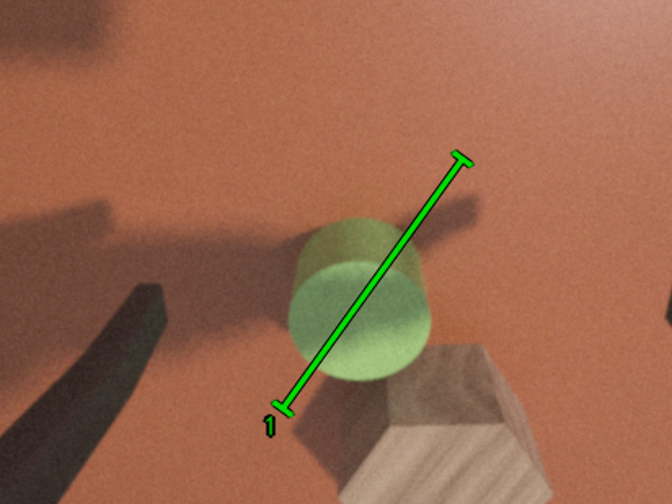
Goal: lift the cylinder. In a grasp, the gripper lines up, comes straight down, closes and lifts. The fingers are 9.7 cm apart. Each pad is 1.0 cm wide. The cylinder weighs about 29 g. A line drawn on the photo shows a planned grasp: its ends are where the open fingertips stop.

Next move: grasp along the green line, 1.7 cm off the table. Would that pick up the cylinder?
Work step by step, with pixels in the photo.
Open fingertips: (282, 408) and (462, 158)
Way in: clear.
The fingers overlap it by 1.0 cm from their tips.
Width at the pads: 3.8 cm
Once gripped, the pads press on it head-on.
Weight: about 29 g
Center of mass: (359, 296), 0.0 cm horizontally from the middle of where it's gripped
The pads can hold that.
Answer: Yes
